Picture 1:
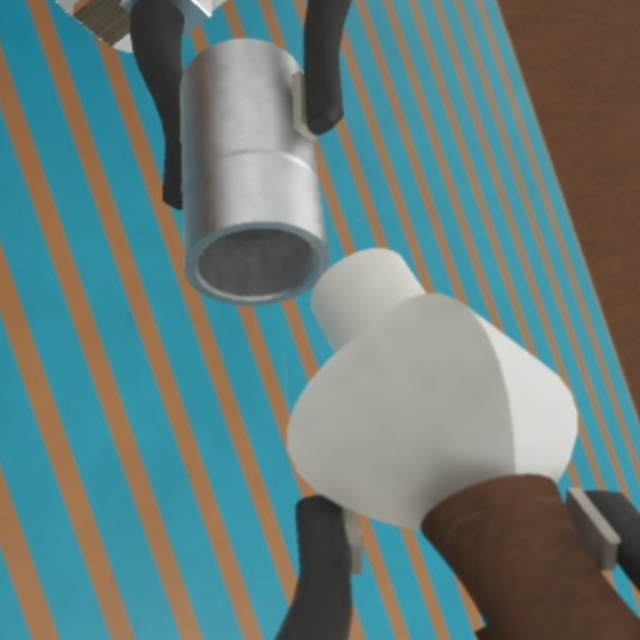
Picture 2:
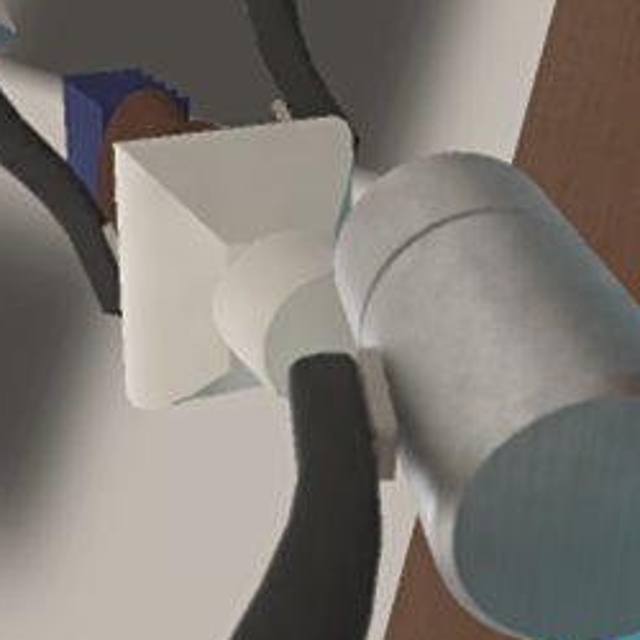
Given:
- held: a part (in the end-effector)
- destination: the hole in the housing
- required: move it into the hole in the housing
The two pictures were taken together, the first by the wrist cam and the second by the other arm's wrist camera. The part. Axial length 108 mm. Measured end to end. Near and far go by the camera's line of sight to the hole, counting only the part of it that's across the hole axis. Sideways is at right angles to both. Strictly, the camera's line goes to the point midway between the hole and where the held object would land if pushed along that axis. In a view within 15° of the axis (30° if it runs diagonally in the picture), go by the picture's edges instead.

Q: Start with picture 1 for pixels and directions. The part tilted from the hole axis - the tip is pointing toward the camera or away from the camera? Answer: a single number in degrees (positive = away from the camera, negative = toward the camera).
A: 4

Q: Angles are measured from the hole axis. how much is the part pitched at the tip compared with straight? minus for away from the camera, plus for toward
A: -4°
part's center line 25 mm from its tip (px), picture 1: [417, 386]
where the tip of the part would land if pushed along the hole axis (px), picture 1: [353, 267]
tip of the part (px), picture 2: [330, 341]
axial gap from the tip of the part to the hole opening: 3.9 mm

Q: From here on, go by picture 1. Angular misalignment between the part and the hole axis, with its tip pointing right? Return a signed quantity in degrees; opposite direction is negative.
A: -18

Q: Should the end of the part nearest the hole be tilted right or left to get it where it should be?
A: right

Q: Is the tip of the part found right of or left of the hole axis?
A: right

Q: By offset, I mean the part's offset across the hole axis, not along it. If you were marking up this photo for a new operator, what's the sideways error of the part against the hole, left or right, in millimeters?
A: Right, 18.5 mm

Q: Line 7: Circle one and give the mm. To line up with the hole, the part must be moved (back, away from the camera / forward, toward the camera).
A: Forward, toward the camera, 4.5 mm
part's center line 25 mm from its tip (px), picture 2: [254, 275]
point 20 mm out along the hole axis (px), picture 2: [409, 192]
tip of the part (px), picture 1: [355, 284]
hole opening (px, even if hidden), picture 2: [446, 257]
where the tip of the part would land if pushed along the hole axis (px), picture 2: [335, 357]
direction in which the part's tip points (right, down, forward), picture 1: [-0.36, -0.76, 0.54]
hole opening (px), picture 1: [257, 267]
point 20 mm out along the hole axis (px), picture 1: [264, 358]
